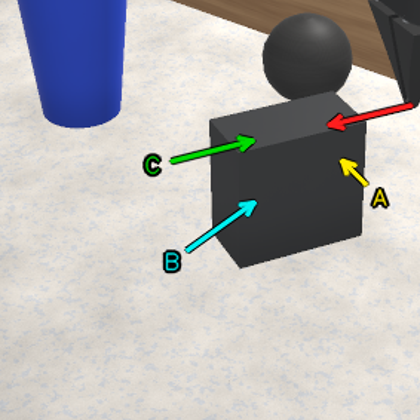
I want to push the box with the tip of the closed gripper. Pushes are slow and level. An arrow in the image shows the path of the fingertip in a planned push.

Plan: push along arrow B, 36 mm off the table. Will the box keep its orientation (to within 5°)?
Yes.
